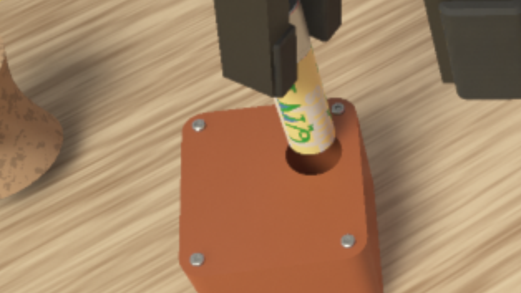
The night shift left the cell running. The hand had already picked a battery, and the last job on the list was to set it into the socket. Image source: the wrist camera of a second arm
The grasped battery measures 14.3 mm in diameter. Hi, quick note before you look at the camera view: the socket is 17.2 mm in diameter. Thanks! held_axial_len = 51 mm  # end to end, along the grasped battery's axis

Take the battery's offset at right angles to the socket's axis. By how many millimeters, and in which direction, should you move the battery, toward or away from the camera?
4 mm toward the camera
